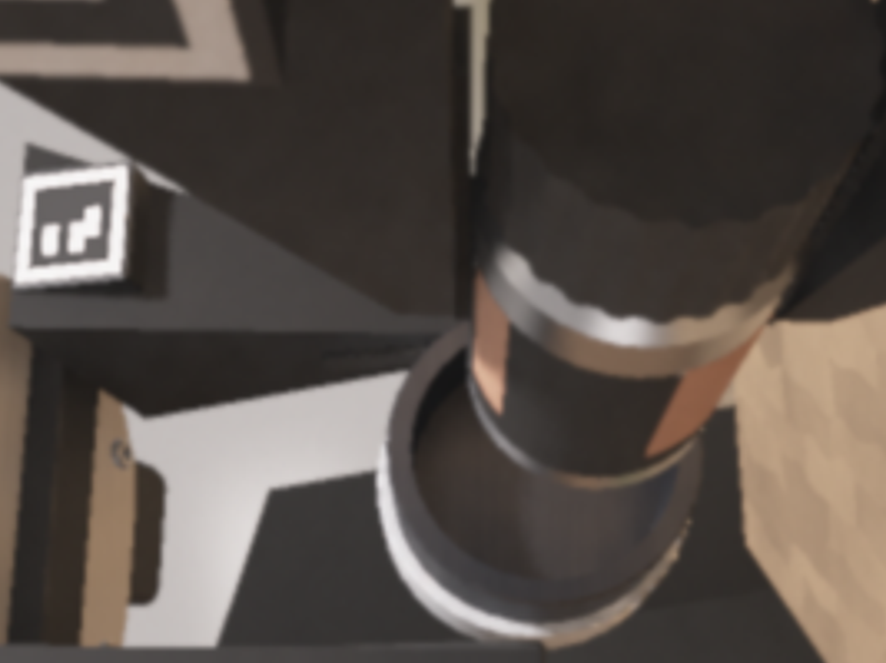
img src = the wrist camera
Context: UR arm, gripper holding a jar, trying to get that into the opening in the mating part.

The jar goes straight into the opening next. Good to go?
Yes. It's lined up and straight, so guide it straight in.

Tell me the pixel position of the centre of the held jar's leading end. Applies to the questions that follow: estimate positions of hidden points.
(590, 377)

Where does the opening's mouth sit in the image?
(545, 448)

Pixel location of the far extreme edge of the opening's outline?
(580, 328)

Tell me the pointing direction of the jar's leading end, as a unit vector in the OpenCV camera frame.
[-0.04, 0.20, 0.98]

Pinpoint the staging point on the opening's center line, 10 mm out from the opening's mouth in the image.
(553, 418)

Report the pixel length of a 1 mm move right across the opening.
8.5

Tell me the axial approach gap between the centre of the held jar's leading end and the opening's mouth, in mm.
24.3 mm

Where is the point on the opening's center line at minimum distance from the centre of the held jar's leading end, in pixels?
(566, 366)

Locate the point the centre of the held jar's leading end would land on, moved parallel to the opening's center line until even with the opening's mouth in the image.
(564, 457)
